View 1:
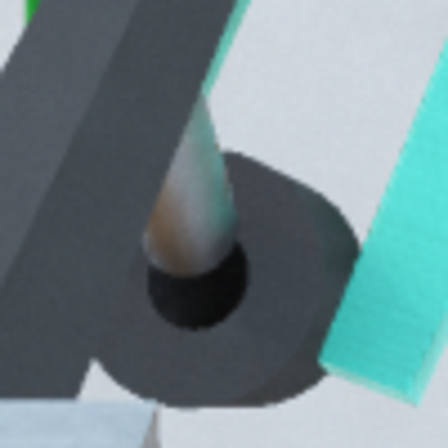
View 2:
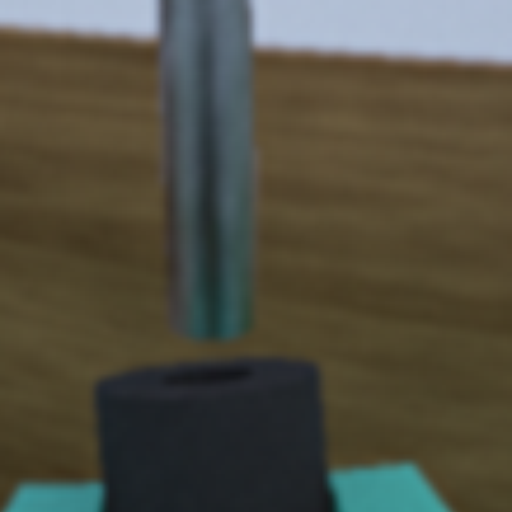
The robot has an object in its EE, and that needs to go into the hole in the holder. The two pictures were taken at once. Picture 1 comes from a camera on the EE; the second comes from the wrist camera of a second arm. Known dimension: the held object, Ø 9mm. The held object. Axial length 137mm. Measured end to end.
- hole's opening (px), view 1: [198, 276]
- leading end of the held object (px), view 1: [190, 229]
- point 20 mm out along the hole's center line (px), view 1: [153, 265]
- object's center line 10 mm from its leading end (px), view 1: [177, 187]
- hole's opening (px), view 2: [206, 376]
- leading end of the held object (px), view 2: [212, 322]
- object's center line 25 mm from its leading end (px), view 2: [206, 82]
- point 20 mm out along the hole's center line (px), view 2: [190, 188]
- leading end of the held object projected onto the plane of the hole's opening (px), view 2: [217, 381]
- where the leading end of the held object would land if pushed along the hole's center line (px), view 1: [203, 233]
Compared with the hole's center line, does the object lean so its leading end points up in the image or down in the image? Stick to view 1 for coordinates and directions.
down
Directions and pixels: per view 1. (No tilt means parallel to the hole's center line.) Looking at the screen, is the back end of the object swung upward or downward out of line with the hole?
upward
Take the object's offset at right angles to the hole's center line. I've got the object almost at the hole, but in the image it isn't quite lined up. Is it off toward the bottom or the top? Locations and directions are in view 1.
top
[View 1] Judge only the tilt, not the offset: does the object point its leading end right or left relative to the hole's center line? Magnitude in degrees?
left, 3°
